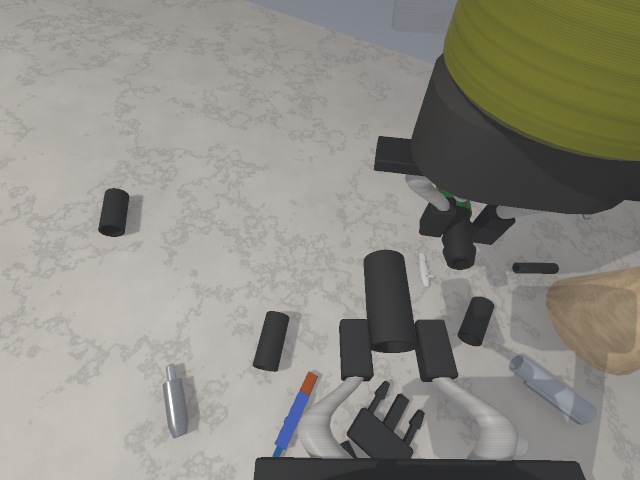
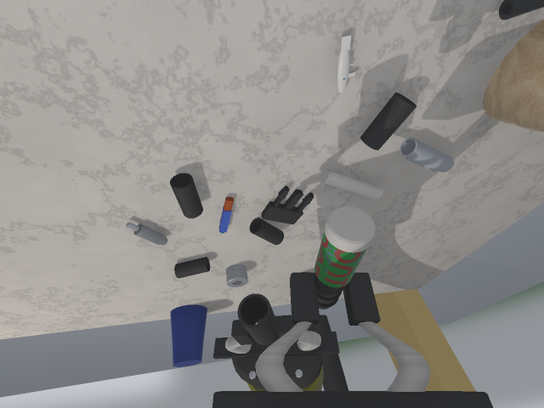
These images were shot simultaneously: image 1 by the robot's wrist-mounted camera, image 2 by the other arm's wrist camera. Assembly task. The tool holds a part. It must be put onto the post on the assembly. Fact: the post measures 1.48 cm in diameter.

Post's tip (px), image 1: [460, 263]
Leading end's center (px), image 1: [383, 260]
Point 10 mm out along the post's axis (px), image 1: [462, 282]
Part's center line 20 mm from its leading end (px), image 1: [387, 301]
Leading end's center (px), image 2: [254, 310]
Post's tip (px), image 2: [321, 298]
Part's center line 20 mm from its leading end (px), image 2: [260, 321]
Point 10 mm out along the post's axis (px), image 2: [318, 305]
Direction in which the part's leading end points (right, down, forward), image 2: [-0.15, -0.64, -0.75]
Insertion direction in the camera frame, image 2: [0.00, -0.68, -0.74]
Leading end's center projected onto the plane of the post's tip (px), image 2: [253, 305]
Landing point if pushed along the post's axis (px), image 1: [384, 247]
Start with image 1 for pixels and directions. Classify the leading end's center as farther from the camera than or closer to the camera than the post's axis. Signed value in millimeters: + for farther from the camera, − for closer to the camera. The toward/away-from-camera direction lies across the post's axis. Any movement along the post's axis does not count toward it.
-14
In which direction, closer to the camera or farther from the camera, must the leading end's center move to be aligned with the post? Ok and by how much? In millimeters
14 mm farther
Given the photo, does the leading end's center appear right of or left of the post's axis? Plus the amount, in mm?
33 mm left
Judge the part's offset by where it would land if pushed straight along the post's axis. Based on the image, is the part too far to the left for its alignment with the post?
Yes
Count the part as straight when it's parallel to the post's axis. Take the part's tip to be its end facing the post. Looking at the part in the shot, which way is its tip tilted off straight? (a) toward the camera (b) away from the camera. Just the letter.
a
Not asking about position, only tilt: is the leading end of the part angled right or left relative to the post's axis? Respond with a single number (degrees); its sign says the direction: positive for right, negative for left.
-8
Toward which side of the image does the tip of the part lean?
Left
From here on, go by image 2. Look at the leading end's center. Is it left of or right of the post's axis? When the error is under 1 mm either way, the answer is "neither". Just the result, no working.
Left
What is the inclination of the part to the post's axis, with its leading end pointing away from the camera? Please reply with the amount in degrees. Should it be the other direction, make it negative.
-4
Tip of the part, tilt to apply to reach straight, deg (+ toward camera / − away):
-4°
